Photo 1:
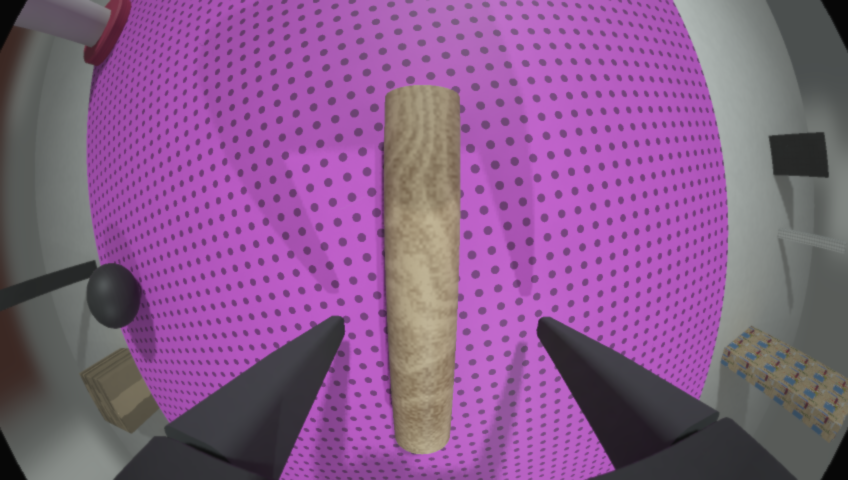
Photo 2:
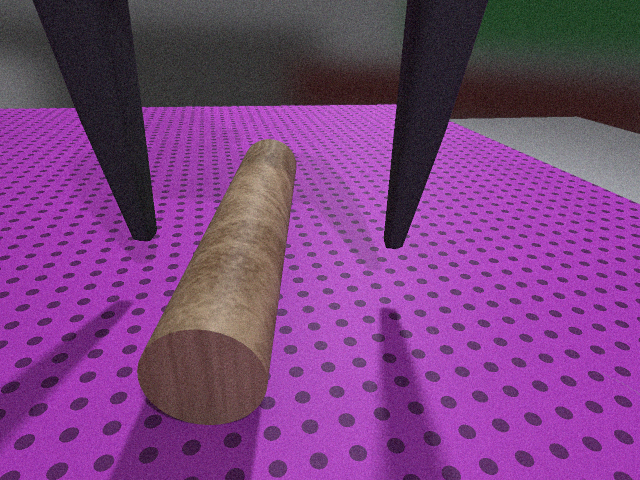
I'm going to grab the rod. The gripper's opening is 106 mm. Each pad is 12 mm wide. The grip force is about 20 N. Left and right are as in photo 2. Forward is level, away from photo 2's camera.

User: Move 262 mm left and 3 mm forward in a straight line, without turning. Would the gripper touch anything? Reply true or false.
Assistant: true
